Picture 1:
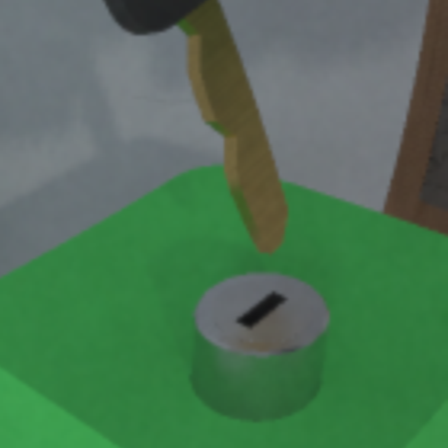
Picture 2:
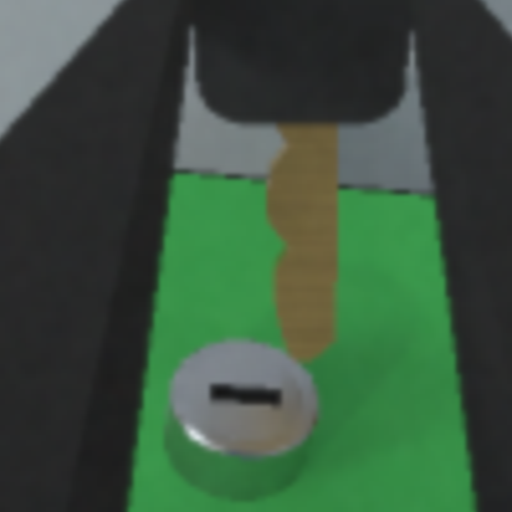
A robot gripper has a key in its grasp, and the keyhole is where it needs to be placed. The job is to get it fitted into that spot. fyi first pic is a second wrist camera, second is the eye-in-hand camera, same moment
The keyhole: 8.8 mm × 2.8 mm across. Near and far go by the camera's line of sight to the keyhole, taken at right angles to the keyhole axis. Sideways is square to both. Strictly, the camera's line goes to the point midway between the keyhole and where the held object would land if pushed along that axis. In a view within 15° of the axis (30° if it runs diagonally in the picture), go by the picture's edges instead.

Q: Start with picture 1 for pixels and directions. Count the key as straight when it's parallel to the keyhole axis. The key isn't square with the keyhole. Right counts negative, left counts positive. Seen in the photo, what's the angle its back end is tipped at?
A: 16.9°
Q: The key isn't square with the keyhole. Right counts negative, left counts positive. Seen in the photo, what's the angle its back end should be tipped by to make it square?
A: -16.9°
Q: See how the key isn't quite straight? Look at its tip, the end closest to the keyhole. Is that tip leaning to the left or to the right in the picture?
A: Right
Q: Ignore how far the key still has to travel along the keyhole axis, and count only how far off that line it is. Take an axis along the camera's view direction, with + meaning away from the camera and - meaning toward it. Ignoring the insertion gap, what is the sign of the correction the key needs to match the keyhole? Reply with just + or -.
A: -
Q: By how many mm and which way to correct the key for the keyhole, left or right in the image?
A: 1 mm left
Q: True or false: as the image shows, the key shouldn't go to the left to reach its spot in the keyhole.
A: False
